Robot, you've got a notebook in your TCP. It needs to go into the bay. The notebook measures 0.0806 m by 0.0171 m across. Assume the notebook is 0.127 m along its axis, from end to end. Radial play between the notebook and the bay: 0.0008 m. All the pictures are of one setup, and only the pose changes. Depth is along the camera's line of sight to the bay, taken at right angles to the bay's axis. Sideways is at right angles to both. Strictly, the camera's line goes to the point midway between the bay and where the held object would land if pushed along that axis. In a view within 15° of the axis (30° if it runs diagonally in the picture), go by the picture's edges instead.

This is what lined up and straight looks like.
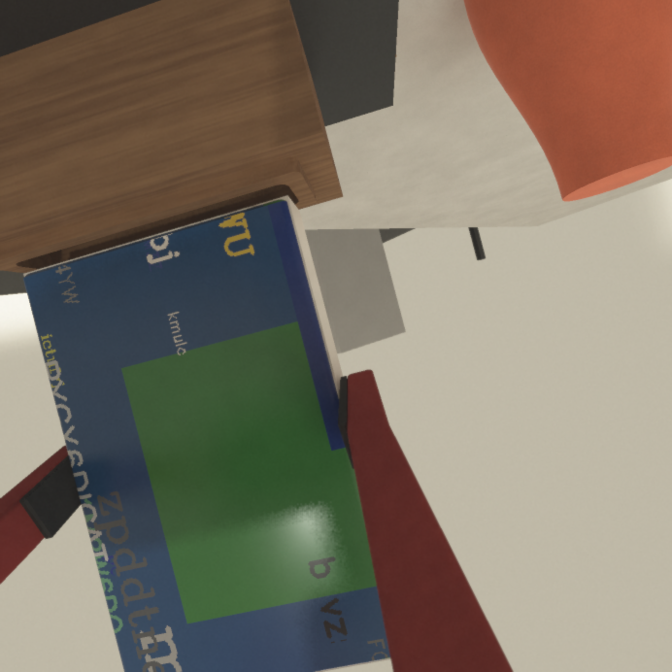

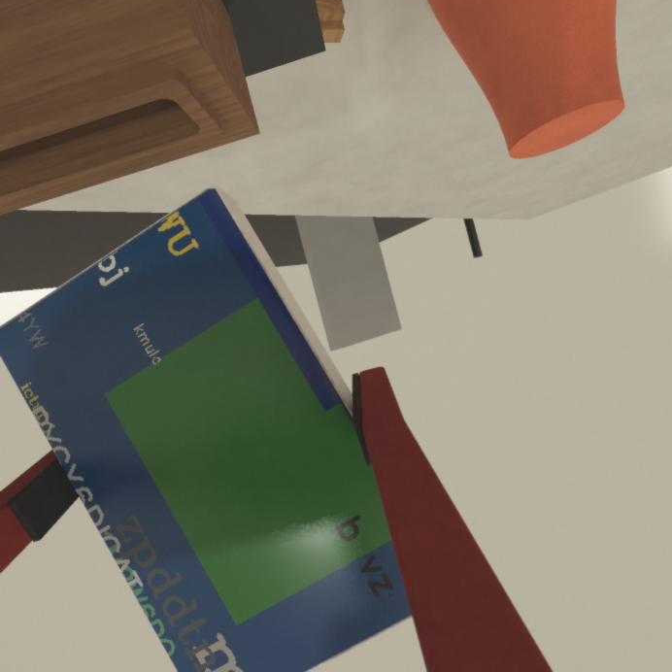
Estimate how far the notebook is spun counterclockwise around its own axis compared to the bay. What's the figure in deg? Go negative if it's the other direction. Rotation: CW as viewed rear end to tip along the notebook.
0.0

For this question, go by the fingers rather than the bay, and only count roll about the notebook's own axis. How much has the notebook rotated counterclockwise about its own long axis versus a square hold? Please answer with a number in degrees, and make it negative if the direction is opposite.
0.1

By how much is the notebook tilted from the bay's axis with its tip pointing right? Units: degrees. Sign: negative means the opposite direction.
-13.1

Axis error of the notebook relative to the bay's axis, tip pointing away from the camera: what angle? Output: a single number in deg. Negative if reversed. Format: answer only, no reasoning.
10.4

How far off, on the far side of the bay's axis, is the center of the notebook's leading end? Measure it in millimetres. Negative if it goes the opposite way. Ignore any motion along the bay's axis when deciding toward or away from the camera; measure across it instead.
3.3
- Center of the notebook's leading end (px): [115, 265]
